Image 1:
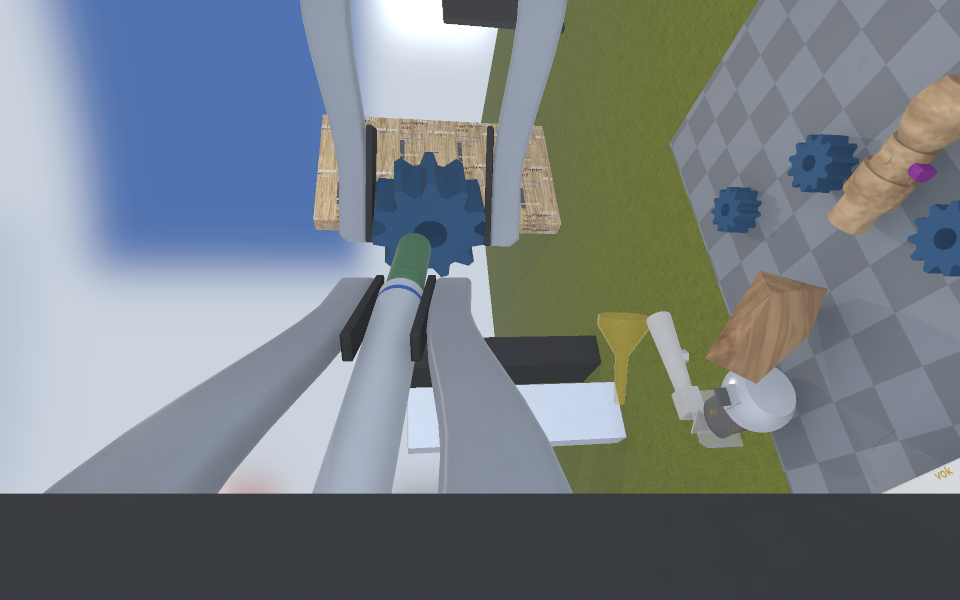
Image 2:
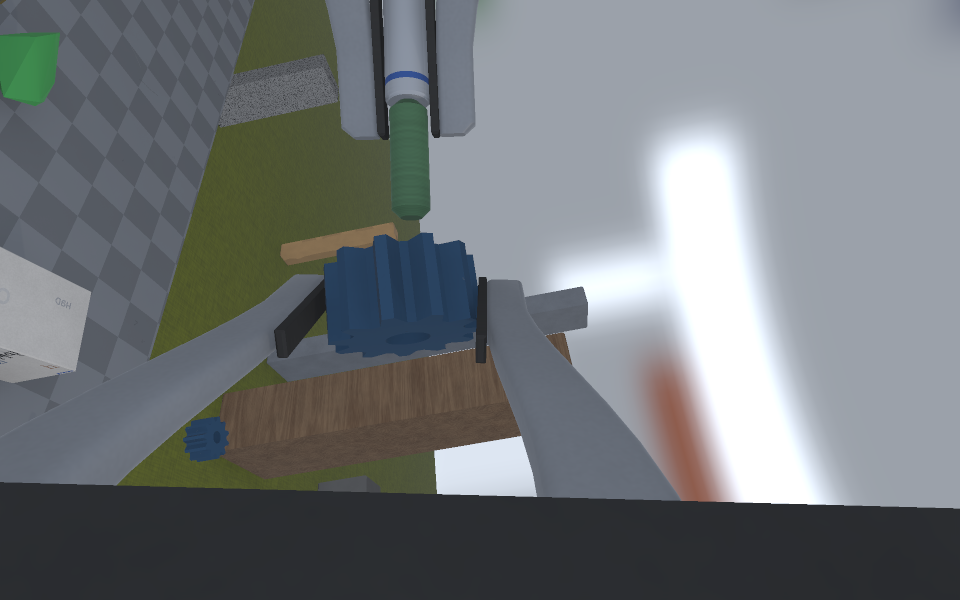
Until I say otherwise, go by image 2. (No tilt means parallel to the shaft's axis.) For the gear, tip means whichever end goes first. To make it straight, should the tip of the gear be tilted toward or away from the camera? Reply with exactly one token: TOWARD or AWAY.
TOWARD
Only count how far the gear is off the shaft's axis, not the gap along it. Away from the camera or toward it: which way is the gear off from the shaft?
away
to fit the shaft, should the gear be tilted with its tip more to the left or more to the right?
right
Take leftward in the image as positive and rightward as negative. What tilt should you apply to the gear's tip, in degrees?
-4°
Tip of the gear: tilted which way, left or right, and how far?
4° to the left
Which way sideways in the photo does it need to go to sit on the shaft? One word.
right
